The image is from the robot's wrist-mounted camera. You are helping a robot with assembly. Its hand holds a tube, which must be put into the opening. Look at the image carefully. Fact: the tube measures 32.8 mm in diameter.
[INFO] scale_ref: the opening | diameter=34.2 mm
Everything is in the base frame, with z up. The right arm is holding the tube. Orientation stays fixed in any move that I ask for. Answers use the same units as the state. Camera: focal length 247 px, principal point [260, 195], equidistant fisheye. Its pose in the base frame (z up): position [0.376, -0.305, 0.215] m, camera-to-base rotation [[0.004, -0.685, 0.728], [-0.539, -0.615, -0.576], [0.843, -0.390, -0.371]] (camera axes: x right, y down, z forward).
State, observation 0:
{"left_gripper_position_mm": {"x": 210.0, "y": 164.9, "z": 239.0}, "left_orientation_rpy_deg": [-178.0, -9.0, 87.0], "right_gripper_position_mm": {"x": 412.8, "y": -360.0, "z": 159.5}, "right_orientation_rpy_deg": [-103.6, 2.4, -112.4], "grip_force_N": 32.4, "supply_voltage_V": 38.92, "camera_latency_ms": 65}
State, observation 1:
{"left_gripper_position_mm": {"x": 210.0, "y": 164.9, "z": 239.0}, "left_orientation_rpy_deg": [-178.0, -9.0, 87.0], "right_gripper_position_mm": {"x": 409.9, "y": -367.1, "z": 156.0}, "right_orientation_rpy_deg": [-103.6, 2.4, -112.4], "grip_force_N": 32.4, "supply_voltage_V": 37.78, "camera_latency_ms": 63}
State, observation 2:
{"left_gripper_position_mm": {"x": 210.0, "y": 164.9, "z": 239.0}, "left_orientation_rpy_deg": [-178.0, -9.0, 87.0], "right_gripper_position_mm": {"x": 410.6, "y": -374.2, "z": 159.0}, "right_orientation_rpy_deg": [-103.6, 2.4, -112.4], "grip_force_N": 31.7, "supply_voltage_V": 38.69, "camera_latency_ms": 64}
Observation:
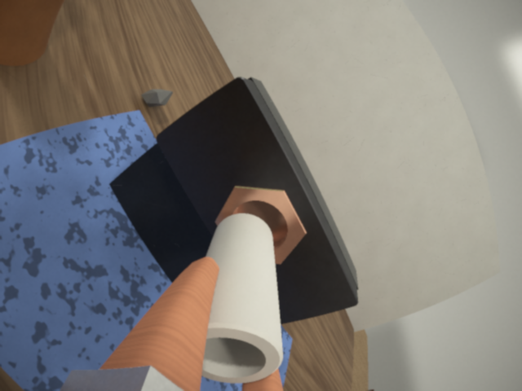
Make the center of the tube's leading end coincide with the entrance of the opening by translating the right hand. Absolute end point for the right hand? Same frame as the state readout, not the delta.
{"x": 419.2, "y": -378.1, "z": 166.4}
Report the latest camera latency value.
64 ms
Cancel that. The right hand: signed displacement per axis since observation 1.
{"x": 0.7, "y": -7.1, "z": 3.0}
